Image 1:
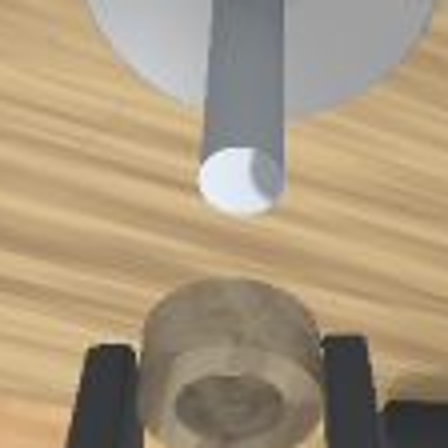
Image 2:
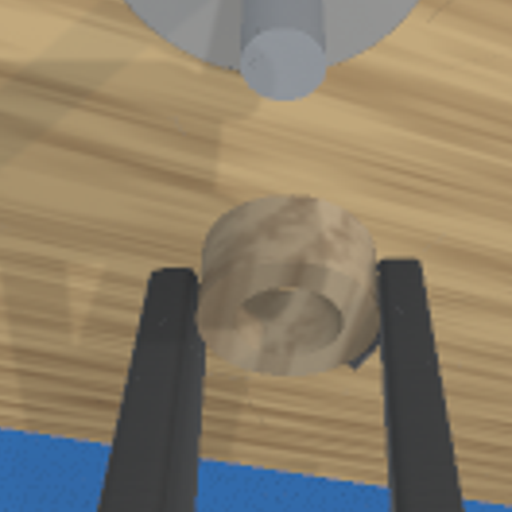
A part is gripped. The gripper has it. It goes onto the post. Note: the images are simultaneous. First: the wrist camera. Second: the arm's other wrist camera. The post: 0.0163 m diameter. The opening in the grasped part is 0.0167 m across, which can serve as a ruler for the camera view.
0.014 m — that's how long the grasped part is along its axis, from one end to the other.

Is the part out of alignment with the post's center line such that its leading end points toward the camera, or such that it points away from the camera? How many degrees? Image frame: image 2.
Toward, 1°

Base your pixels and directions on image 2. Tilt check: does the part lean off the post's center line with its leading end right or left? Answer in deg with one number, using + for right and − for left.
+1

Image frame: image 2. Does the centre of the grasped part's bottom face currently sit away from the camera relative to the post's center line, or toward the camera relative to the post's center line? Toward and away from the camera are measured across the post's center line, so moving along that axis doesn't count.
Away

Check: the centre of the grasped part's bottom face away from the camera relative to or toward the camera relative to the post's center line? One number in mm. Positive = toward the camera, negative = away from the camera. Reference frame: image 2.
-5.0
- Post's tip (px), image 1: (241, 181)
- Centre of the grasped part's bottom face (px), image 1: (231, 339)
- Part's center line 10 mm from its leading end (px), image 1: (230, 388)
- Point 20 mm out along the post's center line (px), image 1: (238, 254)
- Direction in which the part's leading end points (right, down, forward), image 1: [-0.04, -0.77, 0.64]
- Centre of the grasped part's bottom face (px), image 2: (289, 256)
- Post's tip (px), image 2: (283, 65)
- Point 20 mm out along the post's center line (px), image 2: (284, 134)
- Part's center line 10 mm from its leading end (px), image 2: (289, 303)
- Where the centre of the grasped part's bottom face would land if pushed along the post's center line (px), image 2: (286, 87)
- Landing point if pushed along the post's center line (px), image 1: (238, 160)
